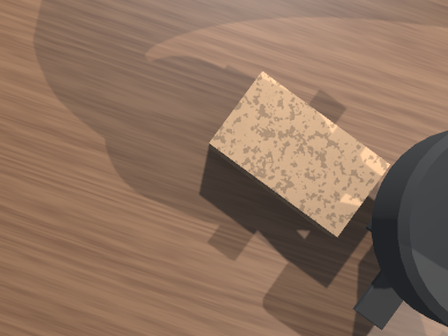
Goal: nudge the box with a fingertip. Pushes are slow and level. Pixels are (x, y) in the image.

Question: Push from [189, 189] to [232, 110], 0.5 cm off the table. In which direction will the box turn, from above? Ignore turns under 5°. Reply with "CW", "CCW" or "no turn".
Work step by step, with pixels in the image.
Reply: In the image, it goes mostly up.
The center of mass is at [296, 155].
The push's line passes left of the center of mass.
Pushing up, left of the center of mass, turns it clockwise.
Answer: CW
